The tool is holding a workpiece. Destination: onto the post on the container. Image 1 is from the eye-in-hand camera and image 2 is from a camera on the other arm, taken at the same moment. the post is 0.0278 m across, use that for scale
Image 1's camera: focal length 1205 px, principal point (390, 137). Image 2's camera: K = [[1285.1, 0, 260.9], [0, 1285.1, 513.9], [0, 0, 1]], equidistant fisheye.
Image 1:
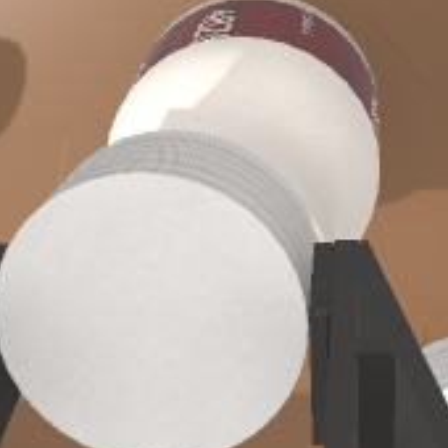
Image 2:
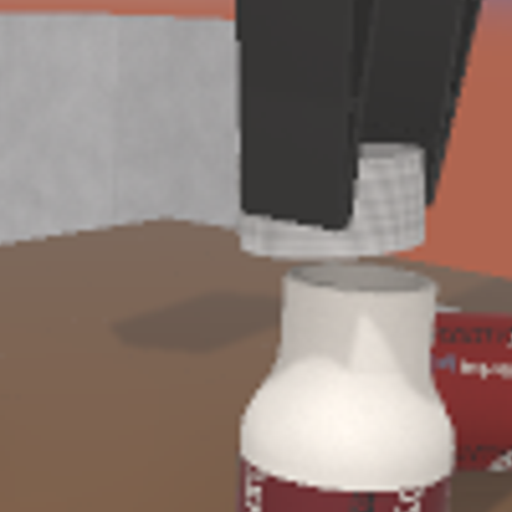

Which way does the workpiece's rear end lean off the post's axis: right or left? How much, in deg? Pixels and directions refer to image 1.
Left, 5°
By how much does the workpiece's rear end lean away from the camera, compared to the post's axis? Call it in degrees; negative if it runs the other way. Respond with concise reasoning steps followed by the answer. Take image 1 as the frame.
If it were straight, the workpiece would be seen about 29° from end-on
It's seen about 25° from end-on
Its rear end leans 29 - 25 = 4° toward the camera, so its leading end points away from the camera
Answer: -4
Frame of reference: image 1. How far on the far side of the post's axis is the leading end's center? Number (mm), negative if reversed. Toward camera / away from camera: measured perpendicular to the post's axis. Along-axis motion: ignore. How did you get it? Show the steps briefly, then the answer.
Image 1: leading end at (181, 264), post at (219, 274)
Image 2: leading end at (332, 242), post at (361, 276)
Let g be the gap along the axis, d the offset away from image 1's camera, and s the offset to the right in image 1
s ≈ -4.7 mm
In image 1 it looks -0.2 mm out along the axis: 0.49 g + 0.87 d + 0.03 s = -0.2
In image 2 it looks 5.7 mm out along the axis: 0.98 g - 0.12 d + 0.15 s = 5.7
Solving: g = 6.1 mm, d = -3.5 mm
Answer: -3.5
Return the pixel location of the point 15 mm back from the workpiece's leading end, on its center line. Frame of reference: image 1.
(152, 317)
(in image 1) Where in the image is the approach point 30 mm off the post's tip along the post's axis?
(185, 416)
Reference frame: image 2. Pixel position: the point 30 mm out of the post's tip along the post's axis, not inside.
(374, 112)
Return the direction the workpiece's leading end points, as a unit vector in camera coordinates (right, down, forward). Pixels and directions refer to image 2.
[0.05, 0.93, 0.37]
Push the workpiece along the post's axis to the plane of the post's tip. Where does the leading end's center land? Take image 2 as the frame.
(330, 275)
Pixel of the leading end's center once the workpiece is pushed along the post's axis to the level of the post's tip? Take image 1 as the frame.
(188, 240)
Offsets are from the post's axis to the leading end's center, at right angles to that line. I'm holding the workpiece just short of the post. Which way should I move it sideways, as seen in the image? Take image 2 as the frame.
Right.
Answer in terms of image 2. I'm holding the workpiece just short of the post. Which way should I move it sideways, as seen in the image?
Right.
